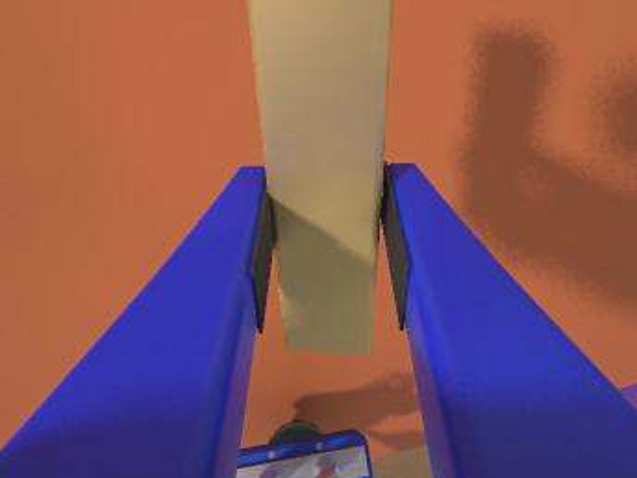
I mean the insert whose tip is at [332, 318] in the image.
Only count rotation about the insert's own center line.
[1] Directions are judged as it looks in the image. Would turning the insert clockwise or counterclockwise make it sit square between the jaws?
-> counterclockwise
